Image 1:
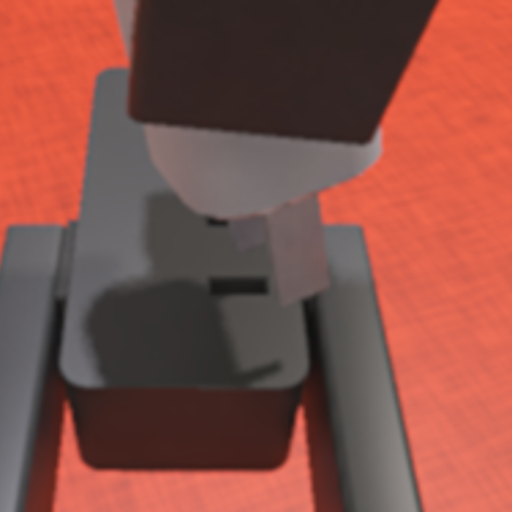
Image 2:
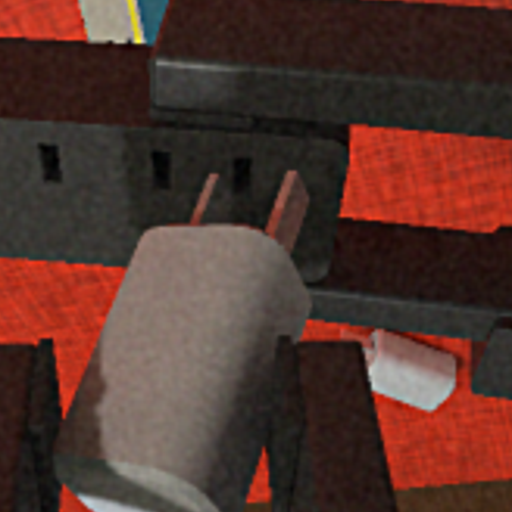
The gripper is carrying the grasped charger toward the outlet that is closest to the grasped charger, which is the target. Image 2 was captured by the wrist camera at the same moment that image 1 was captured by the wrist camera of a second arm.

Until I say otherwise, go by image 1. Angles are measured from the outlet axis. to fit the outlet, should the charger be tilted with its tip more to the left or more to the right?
left
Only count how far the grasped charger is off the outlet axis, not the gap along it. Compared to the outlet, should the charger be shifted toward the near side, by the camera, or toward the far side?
Toward the far side, 8.8 mm.
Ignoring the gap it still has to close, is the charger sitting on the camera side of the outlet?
Yes
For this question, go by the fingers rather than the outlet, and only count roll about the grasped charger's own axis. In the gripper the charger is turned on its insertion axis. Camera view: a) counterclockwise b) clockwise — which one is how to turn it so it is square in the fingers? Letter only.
b
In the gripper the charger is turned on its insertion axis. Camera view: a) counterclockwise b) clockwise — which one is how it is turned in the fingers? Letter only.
a
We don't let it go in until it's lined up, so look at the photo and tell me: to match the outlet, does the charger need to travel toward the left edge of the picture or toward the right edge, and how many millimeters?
Toward the left edge, 5.9 mm
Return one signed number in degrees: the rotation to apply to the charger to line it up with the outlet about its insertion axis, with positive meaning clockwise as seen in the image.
22
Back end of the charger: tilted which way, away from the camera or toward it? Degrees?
Away from the camera, 10°
